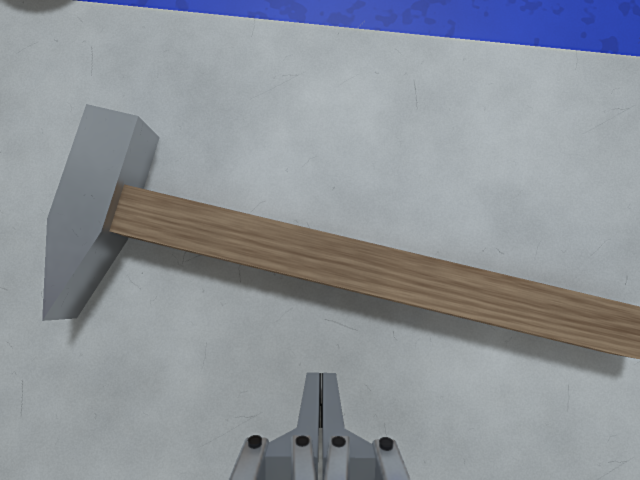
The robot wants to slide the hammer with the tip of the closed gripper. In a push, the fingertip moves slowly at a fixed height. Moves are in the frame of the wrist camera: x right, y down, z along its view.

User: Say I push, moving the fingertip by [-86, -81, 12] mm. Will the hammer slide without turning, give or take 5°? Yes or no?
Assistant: No

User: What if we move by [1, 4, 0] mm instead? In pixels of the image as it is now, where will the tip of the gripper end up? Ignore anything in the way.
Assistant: [323, 396]

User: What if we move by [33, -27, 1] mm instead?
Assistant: [396, 324]

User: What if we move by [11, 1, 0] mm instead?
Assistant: [346, 388]

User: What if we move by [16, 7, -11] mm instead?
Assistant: [361, 414]

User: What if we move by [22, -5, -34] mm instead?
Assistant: [383, 406]
